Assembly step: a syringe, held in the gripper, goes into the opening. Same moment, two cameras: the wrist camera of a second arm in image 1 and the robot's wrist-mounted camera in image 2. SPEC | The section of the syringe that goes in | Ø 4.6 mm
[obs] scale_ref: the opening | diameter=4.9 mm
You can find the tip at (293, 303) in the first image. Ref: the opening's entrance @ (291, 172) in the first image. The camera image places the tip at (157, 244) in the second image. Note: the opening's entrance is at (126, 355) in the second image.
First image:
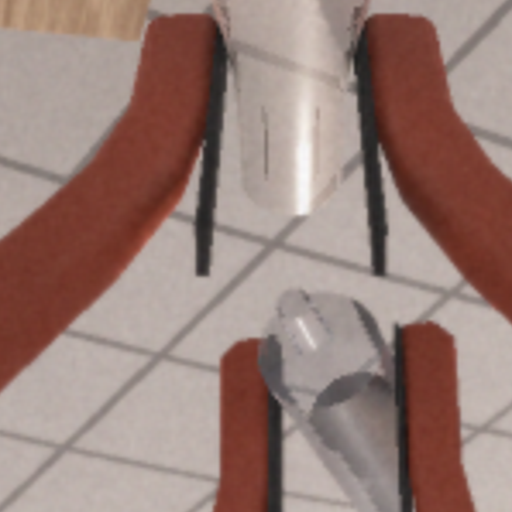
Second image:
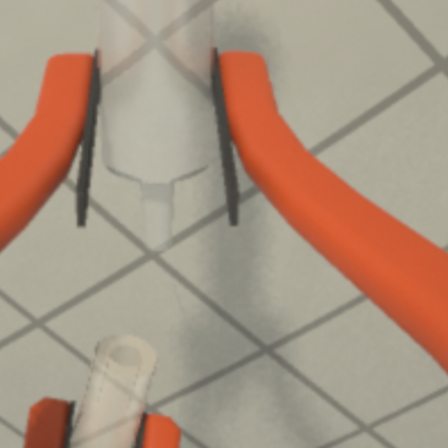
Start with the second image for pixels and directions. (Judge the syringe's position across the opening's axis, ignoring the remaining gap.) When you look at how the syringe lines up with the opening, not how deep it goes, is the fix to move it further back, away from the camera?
Yes
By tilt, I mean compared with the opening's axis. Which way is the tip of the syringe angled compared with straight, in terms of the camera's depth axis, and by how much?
Toward the camera, 2°
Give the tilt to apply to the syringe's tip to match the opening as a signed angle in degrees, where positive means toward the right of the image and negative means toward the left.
-13°
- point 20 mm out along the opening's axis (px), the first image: (291, 272)
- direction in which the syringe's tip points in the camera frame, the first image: [-0.22, -0.61, -0.76]
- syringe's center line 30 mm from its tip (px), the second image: (155, 41)
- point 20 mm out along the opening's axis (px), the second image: (153, 255)
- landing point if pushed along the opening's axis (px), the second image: (124, 363)
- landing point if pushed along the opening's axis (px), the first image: (293, 188)
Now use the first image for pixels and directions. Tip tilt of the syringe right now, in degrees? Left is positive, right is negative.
+13°
